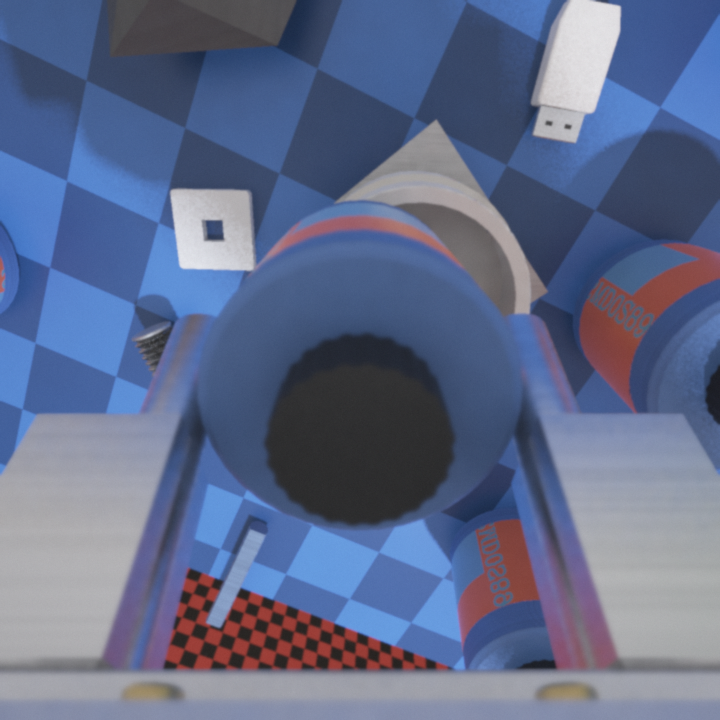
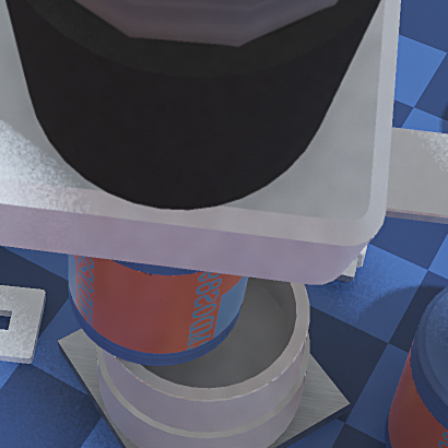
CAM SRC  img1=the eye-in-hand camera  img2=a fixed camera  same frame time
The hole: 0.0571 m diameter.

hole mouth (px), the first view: (414, 306)
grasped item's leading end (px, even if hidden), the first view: (359, 299)
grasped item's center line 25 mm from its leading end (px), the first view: (359, 328)
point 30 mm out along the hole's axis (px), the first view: (418, 344)
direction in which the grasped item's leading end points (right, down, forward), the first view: [0.00, -0.39, 0.92]
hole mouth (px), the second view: (204, 305)
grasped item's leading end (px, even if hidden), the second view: (155, 291)
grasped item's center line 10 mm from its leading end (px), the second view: (157, 274)
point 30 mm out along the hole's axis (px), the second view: (207, 251)
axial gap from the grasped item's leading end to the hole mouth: 1.8 mm
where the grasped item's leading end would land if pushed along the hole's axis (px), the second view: (155, 294)
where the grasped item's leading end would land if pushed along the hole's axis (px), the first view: (360, 297)
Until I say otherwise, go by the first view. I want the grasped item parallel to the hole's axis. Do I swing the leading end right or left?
right
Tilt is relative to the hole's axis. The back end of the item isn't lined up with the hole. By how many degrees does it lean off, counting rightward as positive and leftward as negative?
+4°
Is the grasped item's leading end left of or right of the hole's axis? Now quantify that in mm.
15.6 mm left
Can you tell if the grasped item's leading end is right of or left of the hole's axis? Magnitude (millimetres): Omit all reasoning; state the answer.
15.6 mm left
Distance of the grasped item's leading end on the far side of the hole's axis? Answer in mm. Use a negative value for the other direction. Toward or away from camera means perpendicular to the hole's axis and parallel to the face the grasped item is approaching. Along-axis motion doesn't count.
-1.9
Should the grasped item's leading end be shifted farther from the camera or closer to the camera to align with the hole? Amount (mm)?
1.9 mm farther
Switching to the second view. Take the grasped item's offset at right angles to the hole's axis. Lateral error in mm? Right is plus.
-15.3 mm
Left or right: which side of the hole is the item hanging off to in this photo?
left
